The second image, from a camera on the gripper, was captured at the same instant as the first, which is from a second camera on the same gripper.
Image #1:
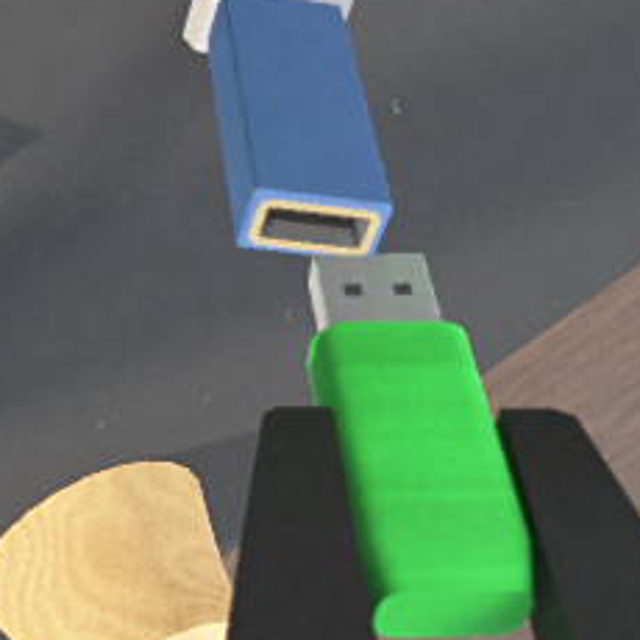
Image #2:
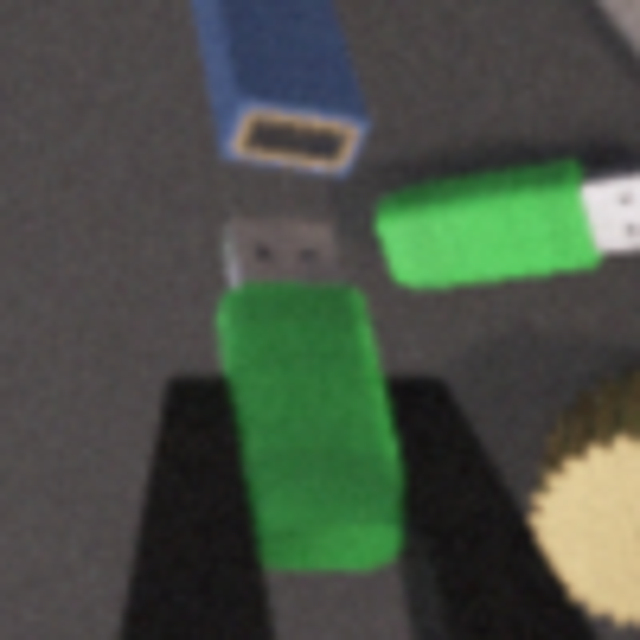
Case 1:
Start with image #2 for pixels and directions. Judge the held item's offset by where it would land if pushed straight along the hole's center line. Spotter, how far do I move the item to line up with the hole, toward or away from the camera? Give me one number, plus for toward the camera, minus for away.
+3 mm

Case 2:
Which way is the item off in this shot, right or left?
It's off to the left.

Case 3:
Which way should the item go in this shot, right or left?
It should go right.

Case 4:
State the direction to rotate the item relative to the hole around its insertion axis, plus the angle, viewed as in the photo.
clockwise, 9°

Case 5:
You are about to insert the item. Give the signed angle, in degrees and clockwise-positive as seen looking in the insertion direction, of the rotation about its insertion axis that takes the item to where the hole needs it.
+9°
